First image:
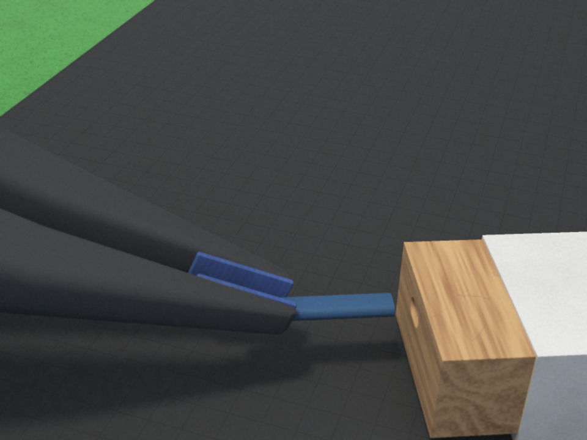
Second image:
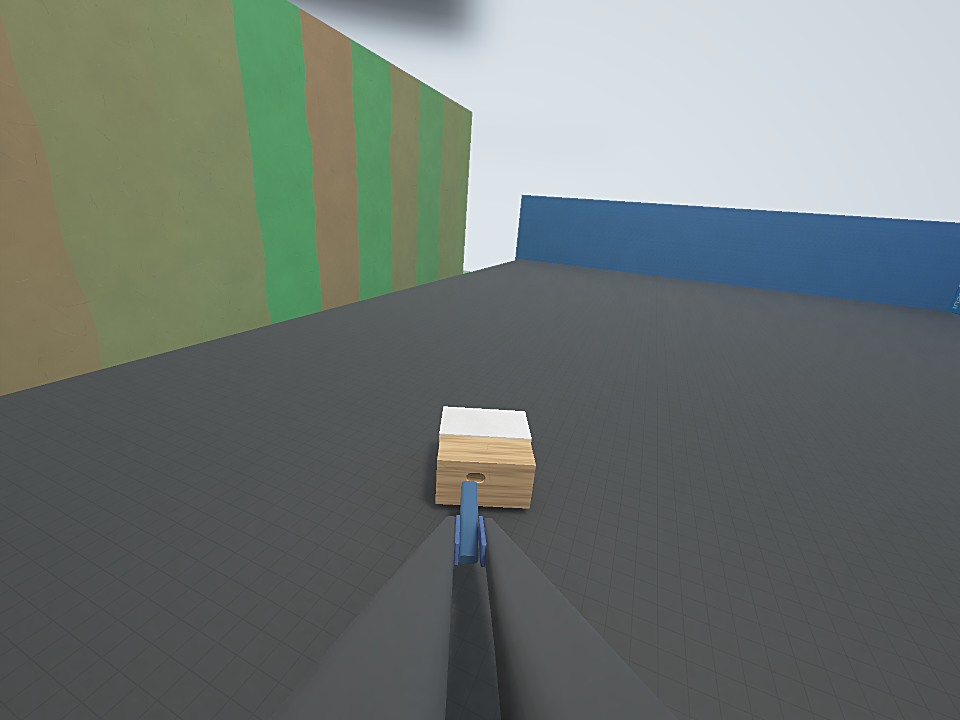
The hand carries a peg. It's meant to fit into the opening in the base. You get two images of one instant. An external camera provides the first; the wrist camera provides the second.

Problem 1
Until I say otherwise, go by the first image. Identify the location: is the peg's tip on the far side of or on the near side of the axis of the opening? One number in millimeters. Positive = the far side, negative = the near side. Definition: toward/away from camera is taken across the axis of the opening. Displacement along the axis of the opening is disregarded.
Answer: +1.9
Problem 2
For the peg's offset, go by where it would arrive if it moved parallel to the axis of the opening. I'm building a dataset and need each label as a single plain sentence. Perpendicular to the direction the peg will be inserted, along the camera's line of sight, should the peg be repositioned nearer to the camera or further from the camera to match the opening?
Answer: It should be repositioned nearer to the camera.
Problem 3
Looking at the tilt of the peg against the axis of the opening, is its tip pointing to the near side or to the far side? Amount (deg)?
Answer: 0.1° to the near side
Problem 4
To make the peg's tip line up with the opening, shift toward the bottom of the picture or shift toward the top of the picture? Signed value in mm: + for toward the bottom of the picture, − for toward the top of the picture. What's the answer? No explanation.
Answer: +2.1
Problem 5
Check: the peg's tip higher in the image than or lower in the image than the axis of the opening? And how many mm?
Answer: 2.1 mm higher
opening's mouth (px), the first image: [414, 312]
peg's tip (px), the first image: [392, 304]
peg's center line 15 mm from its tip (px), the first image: [333, 307]
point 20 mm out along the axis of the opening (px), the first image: [335, 315]
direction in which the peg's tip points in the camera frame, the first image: [1.00, -0.03, 0.08]
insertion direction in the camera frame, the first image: [1.00, -0.03, 0.09]
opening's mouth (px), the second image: [475, 478]
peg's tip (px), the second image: [469, 484]
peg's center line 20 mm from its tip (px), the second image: [468, 516]
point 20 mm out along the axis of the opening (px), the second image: [475, 508]
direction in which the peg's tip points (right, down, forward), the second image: [-0.01, -0.36, 0.93]
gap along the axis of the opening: 5.2 mm
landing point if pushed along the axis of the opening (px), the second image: [469, 477]
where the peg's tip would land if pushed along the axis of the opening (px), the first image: [412, 303]
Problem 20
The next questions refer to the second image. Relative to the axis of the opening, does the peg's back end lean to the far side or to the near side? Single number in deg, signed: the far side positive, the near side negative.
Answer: +0.2
